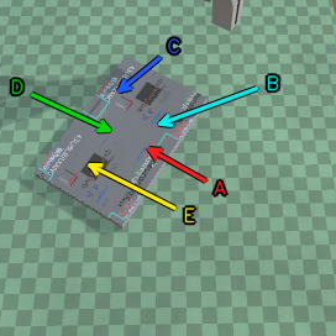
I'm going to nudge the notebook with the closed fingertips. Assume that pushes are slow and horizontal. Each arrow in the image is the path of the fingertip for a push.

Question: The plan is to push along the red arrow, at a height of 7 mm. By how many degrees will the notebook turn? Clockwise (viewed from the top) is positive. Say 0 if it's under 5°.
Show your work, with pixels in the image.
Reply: The push goes from (205, 180) to (149, 149).
In the image, it goes mostly left.
The center of mass is at (124, 136).
The push's line passes through the center of mass.
Pushing left, through the center of mass, slides it with almost no turn.
Answer: 0
